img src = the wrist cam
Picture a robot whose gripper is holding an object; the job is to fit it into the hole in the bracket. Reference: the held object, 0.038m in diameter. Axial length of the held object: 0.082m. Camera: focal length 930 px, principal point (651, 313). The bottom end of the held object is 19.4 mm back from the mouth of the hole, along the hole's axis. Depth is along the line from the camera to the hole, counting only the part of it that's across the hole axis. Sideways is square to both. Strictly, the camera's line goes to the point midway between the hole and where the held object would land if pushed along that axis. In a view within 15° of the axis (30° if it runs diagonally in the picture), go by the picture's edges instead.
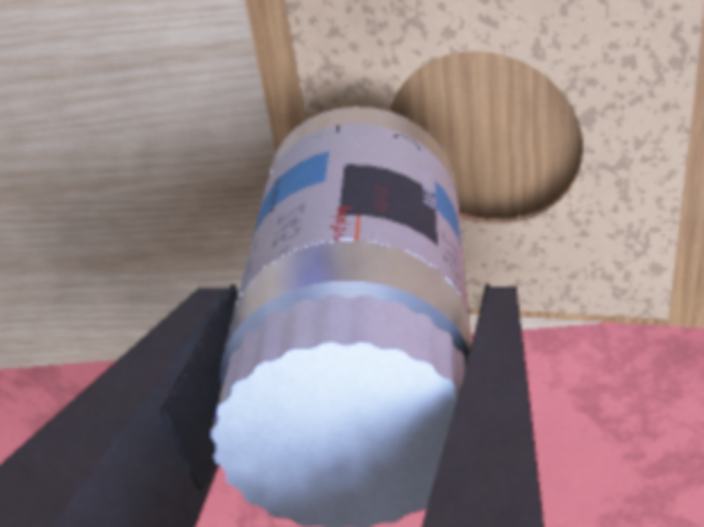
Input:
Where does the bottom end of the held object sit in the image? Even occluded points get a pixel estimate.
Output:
(365, 187)
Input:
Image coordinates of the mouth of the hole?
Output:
(486, 143)
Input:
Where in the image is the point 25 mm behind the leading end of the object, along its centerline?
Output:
(361, 245)
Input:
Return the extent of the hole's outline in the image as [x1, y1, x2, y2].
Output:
[387, 51, 583, 224]
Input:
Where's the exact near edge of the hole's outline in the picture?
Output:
(519, 60)
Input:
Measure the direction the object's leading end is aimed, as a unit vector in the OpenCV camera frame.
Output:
[-0.21, -0.56, 0.80]
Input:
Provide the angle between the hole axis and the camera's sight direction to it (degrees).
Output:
30.8 deg
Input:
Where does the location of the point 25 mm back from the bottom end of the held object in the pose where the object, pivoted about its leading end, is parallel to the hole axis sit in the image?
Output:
(335, 256)
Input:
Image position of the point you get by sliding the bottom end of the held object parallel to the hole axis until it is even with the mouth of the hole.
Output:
(385, 142)
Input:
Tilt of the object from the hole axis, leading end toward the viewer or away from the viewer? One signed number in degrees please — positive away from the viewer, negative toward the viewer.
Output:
9.3
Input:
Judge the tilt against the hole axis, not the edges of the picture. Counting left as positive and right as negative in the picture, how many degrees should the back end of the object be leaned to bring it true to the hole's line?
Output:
9.3°
